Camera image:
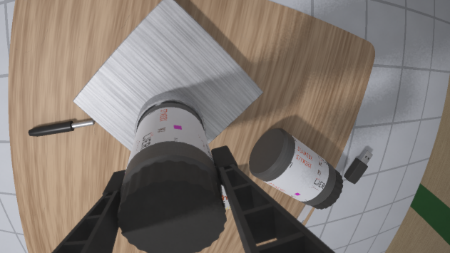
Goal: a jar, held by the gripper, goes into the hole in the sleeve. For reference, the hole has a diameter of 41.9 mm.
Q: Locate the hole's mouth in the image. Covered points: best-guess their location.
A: (170, 133)
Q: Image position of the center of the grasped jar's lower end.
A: (170, 133)
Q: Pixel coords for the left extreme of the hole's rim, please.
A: (136, 134)
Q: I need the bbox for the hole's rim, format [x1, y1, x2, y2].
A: [136, 101, 204, 162]
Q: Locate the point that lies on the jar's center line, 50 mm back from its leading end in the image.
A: (171, 179)
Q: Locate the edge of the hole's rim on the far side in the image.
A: (170, 163)
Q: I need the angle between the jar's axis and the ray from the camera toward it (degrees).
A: 24°
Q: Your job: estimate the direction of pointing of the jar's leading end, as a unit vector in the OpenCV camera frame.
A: [-0.03, -0.31, 0.95]
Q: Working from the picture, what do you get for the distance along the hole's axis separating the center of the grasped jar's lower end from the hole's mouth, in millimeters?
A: 1.7 mm
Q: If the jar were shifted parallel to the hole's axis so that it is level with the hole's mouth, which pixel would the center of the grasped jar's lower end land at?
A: (170, 132)
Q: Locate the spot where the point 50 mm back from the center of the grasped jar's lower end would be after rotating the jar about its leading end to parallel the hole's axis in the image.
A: (171, 179)
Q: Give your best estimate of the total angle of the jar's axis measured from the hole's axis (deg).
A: 0°
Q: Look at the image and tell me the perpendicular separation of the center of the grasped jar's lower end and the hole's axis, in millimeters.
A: 1.1 mm
